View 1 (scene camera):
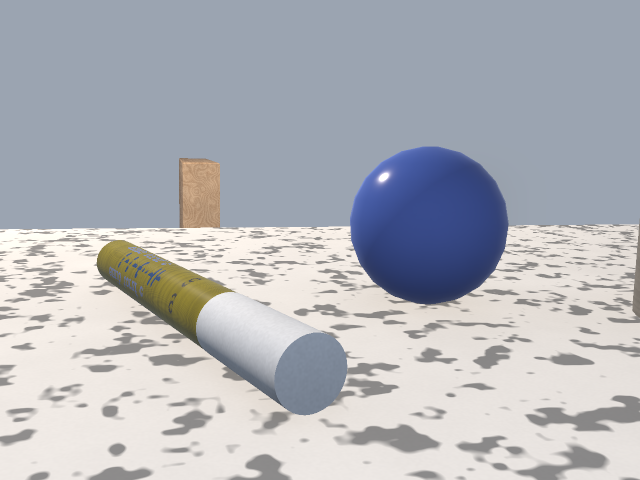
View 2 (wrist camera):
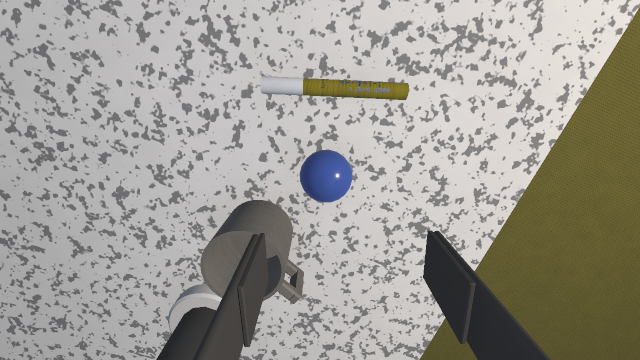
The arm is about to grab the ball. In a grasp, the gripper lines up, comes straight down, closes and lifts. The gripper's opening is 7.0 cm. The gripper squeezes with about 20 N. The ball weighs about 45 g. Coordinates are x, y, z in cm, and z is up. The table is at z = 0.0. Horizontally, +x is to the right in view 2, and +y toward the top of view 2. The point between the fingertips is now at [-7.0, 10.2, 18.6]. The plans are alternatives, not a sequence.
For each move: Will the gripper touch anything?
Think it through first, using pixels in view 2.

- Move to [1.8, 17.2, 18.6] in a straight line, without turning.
Path of the gripper's tip: [345, 255] to [588, 90]
Height above the table: 18.6 cm to 18.6 cm
Nothing is in the way.
Answer: No

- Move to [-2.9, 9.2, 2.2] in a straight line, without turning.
Path of the gripper's tip: [345, 255] to [372, 175]
Height above the table: 18.6 cm to 2.2 cm
After 14.0 cm, a finger hits the ball at [329, 184].
Answer: Yes
